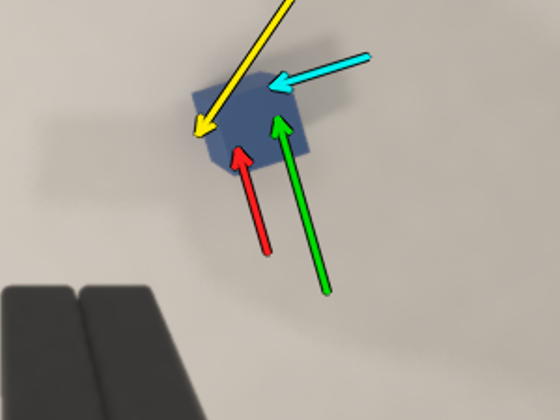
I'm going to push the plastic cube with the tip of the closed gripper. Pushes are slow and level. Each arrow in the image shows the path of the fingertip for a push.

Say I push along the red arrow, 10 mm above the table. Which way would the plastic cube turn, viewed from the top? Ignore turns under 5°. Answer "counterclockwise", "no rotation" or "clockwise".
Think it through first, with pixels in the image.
The push goes from (267, 252) to (237, 150).
In the image, it goes mostly up.
The center of mass is at (247, 121).
The push's line passes left of the center of mass.
Pushing up, left of the center of mass, turns it clockwise.
Answer: clockwise
